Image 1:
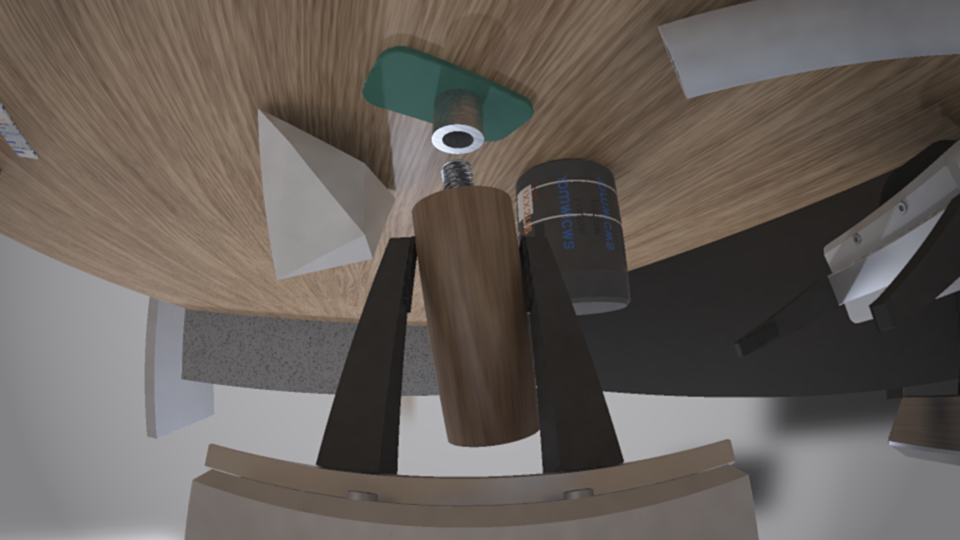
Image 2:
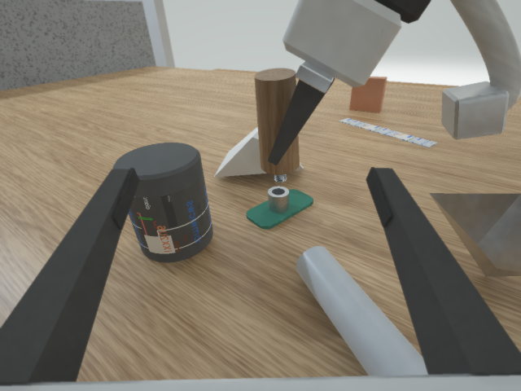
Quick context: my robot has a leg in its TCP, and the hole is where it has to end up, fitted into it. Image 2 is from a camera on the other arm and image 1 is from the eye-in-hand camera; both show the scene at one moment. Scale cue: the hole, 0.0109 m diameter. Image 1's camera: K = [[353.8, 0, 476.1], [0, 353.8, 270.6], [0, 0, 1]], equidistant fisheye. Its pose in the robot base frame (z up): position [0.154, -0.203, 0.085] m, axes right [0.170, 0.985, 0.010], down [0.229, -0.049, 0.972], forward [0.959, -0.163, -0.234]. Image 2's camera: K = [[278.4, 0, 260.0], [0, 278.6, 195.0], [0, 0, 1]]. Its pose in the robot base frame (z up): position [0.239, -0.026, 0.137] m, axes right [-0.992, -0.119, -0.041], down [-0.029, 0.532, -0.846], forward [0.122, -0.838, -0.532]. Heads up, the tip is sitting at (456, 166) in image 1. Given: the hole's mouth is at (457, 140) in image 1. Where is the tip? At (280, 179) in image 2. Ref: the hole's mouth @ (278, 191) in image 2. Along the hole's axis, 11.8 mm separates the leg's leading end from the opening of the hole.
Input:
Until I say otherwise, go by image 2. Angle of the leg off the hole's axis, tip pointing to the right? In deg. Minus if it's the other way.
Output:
2
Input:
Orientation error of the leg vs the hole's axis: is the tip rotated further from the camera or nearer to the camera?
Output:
further
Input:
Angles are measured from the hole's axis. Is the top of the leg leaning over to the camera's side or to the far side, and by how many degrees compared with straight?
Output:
To the camera's side, 7 degrees.
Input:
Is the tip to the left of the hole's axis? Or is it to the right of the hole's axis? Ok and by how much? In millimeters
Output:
right, 2 mm
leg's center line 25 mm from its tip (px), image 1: (466, 239)
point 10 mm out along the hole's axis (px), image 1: (457, 164)
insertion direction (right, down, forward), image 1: [-0.01, -0.97, 0.23]
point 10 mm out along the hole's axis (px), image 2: (278, 181)
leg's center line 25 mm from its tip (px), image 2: (279, 152)
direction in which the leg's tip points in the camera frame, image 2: [0.09, 0.77, 0.63]
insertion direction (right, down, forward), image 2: [0.04, 0.85, 0.53]
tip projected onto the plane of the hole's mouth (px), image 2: (280, 191)
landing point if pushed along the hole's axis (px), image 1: (456, 136)
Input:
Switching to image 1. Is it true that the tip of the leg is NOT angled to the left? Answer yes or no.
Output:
no
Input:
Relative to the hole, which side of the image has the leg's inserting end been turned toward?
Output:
Left
